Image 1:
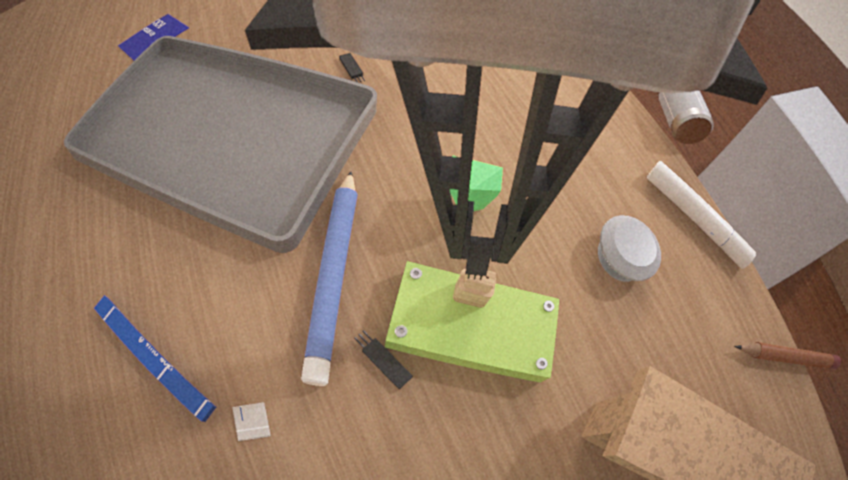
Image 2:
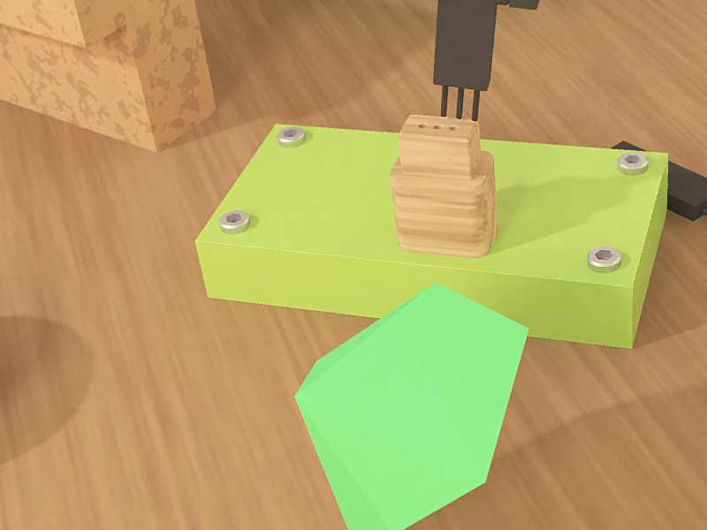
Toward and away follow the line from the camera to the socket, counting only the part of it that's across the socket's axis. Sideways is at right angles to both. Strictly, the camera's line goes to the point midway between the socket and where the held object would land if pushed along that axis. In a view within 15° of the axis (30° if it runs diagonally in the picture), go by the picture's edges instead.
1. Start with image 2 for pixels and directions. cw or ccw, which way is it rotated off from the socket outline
ccw
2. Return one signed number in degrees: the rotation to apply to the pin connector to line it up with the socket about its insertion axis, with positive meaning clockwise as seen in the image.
5.7
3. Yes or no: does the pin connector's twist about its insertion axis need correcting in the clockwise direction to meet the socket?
Yes
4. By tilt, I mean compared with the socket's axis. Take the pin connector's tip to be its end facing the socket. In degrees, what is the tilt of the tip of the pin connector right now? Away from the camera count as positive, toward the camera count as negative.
+3.4°
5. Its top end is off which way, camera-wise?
Toward the camera.
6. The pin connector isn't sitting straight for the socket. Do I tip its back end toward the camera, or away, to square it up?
Away
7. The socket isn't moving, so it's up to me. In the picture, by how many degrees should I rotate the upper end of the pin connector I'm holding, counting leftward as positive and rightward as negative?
7.4°
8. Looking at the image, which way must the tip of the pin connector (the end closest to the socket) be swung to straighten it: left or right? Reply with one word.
right
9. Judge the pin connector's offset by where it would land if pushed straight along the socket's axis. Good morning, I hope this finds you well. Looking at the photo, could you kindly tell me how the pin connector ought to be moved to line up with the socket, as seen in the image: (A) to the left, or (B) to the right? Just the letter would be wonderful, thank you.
A
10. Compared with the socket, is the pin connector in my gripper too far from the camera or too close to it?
It's too far from the camera.
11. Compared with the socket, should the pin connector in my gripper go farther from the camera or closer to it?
It should go closer to the camera.
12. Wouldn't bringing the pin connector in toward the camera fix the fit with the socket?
Yes
